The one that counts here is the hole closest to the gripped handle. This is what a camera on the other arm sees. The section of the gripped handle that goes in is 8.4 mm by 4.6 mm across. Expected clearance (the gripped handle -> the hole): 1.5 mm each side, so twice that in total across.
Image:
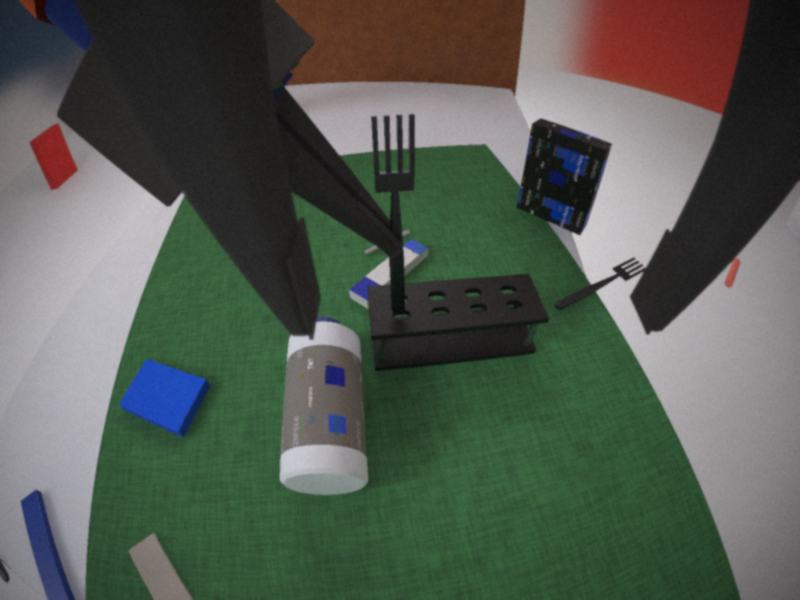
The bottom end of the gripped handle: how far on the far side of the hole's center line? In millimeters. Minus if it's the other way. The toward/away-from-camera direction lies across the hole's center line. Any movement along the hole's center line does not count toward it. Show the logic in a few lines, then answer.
Lower end at (398, 313), hole at (401, 314)
Gap along the axis ≈ 1.7 mm
Pushed straight in, it lands at (398, 315)
Its miss has a component of 0.3 px nearer to the camera
Scale that way ≈ 1.22 px/mm
Offset = 0.3 / 1.22 = 0.2 mm
So: -0.2

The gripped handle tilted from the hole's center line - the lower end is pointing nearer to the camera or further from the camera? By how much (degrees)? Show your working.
Lower end at (398, 313)
50 mm back along its center line: (396, 250)
If it were straight, that would be at (396, 251)
The difference has a component of 1.2 px further from the camera
At about 1.21 px/mm, that's 1.2 / 1.21 = 1.0 mm
Its back end leans asin(1.0 / 50) = 1° that way, so its lower end points nearer to the camera
So: Nearer, 1 degree

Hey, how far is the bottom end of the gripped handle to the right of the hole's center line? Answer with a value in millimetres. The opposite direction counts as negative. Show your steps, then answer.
Lower end at (398, 313), hole at (401, 314)
Gap along the axis ≈ 1.7 mm
Pushed straight in, it lands at (398, 315)
Its miss has a component of 3.3 px to the left
Scale that way ≈ 1.6 px/mm
Offset = 3.3 / 1.6 = 2.1 mm
So: -2.1

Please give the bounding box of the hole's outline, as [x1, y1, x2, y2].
[392, 309, 410, 319]

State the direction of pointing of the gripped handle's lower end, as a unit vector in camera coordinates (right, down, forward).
[0.01, 0.69, 0.72]
